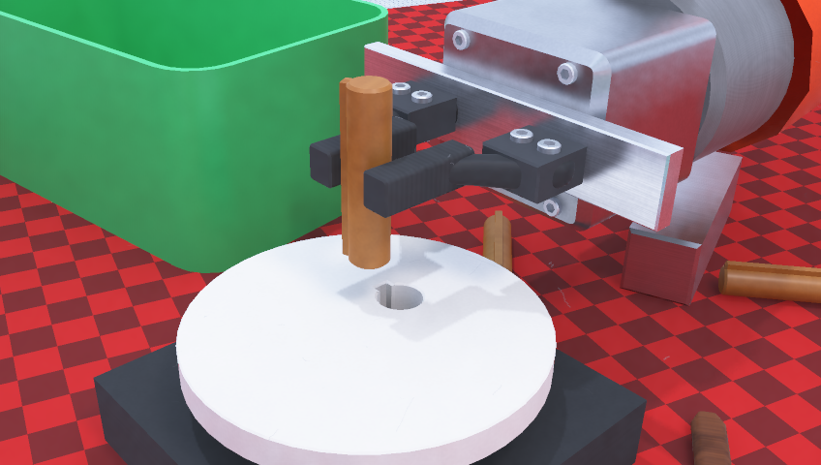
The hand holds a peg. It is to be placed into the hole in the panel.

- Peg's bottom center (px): (369, 260)
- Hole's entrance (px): (400, 295)
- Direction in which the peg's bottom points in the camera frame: [-0.02, 0.88, 0.48]
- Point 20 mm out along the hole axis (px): (401, 222)
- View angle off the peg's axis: 59°
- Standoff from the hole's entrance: 11.9 mm
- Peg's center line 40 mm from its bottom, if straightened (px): (369, 96)
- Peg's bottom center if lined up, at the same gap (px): (400, 253)
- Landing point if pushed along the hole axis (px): (369, 303)
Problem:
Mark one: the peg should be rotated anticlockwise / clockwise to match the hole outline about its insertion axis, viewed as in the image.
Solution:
clockwise
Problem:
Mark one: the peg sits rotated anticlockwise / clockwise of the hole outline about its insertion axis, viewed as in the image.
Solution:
anticlockwise
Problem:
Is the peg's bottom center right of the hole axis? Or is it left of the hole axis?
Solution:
Left
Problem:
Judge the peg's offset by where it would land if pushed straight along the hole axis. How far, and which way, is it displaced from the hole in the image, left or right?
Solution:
7.3 mm left
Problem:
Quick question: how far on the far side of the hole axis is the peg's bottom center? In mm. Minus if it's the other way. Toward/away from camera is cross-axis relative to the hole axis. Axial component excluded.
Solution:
-3.3
